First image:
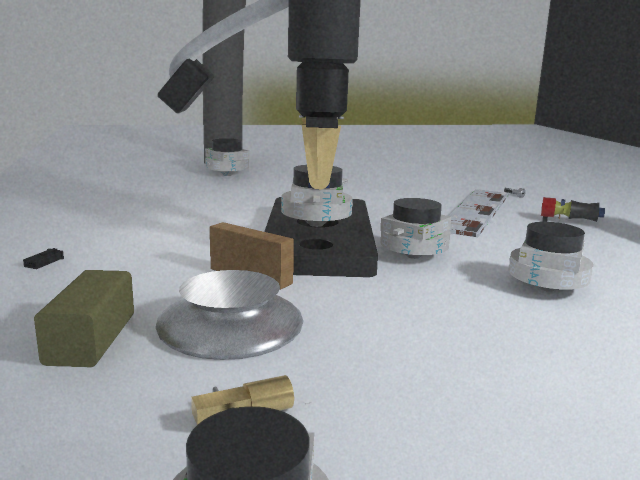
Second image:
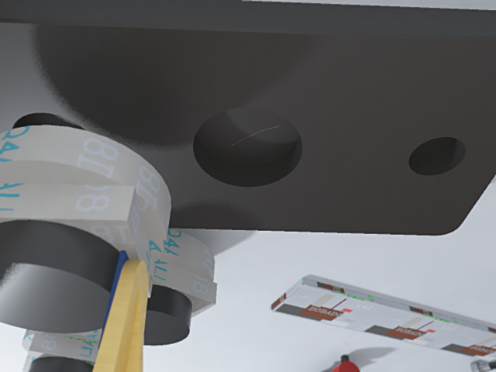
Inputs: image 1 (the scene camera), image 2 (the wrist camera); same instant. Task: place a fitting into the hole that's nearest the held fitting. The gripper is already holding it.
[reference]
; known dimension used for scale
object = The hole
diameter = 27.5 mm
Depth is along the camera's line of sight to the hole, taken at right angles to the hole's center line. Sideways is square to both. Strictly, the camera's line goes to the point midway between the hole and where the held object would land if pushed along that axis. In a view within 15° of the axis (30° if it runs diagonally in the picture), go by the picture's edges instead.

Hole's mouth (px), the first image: [316, 243]
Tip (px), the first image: [316, 225]
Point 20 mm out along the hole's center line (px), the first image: [316, 220]
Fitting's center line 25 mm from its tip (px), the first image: [317, 195]
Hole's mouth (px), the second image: [55, 144]
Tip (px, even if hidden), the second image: [86, 169]
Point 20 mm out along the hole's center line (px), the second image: [36, 187]
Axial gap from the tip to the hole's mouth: 12.0 mm
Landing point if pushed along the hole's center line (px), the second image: [95, 144]
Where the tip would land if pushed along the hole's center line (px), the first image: [315, 238]

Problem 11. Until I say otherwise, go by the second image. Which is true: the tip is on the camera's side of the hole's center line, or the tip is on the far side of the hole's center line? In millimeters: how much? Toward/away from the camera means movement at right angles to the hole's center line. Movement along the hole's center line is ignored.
Camera's side, 7.4 mm

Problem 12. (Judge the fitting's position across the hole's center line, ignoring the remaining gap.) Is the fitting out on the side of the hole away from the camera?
No

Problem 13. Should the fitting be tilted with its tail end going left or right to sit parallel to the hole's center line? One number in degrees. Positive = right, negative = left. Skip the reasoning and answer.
-1

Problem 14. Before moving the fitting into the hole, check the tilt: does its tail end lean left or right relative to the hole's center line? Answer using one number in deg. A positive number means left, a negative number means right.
-1

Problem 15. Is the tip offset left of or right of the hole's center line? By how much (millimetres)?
Right, 11.9 mm

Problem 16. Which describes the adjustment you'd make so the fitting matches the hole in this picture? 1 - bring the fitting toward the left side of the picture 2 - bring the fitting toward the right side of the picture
1
